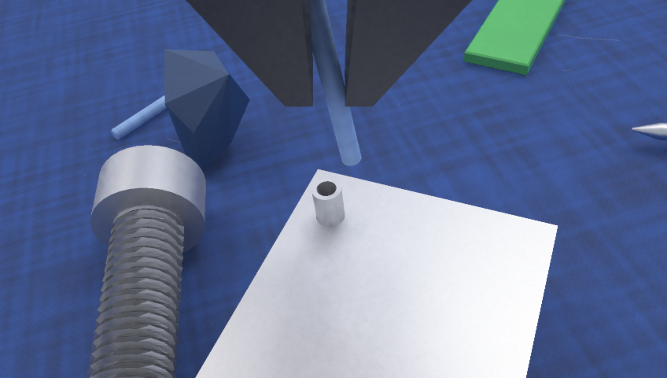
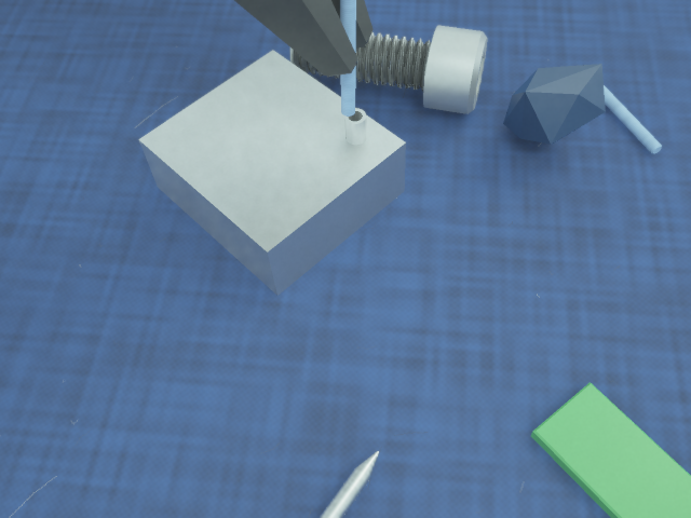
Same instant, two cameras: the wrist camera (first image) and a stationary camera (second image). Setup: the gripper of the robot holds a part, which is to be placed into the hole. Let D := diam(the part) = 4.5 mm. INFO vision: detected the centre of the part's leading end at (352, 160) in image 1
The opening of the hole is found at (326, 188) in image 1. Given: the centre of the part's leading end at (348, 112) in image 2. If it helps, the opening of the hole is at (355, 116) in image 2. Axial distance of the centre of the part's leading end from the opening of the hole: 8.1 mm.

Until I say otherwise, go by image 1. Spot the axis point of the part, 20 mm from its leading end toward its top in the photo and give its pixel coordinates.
(334, 92)
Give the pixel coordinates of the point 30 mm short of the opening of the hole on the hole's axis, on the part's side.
(311, 88)
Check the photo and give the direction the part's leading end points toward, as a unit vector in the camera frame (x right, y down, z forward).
[0.20, 0.67, 0.71]
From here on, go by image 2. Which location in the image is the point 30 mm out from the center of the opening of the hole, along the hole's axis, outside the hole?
(351, 44)
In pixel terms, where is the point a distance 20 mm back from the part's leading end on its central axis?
(348, 60)
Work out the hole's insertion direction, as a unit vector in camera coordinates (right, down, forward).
[0.05, 0.56, 0.83]
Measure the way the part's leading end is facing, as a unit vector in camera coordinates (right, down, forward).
[0.00, 0.63, 0.77]
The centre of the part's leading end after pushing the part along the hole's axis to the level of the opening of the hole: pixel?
(349, 130)
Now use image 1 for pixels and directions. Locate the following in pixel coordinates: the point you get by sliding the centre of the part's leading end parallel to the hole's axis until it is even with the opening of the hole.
(354, 184)
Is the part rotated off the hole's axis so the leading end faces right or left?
Right
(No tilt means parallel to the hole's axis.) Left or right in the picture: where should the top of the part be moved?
Right
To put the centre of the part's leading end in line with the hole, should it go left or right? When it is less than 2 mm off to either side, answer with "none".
Left
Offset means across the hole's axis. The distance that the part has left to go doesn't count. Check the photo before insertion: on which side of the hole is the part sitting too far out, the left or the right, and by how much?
The right, 6.8 mm
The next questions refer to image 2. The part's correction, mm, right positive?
2.2 mm
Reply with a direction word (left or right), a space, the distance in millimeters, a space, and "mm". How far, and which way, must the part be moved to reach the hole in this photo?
right 2.2 mm
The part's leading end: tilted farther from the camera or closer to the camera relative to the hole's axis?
Closer
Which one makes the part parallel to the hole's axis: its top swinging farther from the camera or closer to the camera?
Closer
